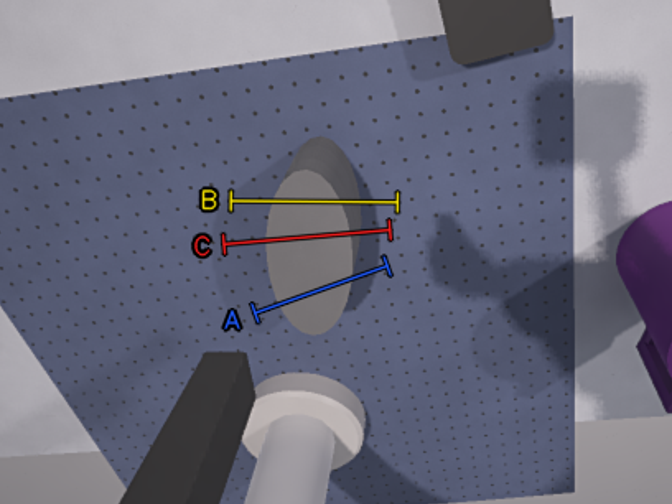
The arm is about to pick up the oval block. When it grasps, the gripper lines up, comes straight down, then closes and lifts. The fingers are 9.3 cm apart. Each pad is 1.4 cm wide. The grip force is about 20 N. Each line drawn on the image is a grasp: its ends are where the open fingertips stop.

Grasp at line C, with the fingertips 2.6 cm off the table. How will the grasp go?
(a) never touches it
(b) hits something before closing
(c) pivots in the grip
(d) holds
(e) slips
d
